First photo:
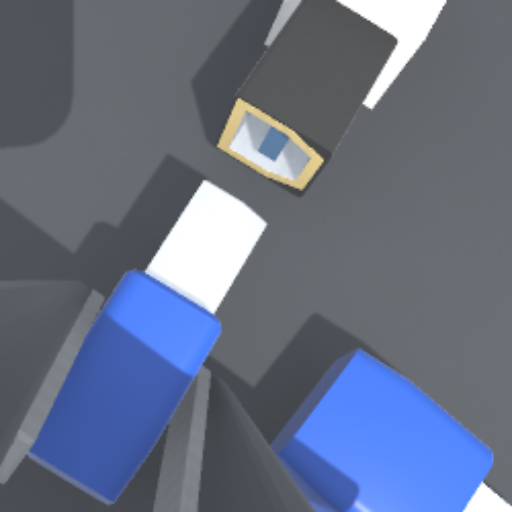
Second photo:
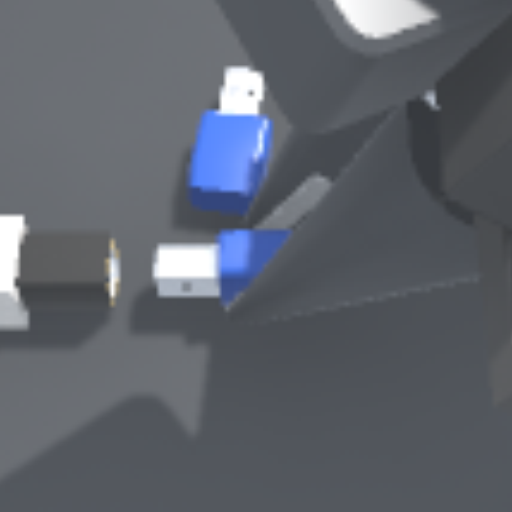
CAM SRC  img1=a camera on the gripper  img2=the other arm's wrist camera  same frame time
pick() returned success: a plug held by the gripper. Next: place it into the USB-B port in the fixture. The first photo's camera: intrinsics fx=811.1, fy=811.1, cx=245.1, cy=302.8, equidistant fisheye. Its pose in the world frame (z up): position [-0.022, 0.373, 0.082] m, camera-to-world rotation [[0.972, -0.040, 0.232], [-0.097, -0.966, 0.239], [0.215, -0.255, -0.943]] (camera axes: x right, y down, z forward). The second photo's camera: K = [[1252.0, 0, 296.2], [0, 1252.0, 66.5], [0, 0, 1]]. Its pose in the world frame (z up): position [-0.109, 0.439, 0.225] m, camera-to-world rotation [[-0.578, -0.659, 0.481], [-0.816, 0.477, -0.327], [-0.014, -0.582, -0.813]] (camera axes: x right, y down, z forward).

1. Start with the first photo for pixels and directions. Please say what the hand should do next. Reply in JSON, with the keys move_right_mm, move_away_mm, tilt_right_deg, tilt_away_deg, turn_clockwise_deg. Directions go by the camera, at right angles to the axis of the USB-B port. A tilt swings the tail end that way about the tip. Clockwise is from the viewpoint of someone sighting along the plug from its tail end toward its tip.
{"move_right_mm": 0.0, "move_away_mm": 0.1, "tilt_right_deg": 0, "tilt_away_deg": 0, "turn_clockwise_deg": 0}
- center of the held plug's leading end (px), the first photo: [229, 213]
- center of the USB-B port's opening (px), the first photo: [269, 149]
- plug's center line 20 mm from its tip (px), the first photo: [125, 384]
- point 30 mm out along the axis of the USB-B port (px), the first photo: [116, 396]
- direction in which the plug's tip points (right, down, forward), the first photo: [0.47, -0.82, 0.33]
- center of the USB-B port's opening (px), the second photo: [112, 270]
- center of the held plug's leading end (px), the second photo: [157, 270]
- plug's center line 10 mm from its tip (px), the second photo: [210, 269]
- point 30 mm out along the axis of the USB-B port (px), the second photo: [269, 268]
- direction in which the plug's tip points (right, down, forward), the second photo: [-1.00, 0.02, 0.01]
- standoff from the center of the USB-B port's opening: 9 mm
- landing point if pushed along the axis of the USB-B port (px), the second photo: [112, 270]
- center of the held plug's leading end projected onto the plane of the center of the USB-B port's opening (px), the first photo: [270, 149]
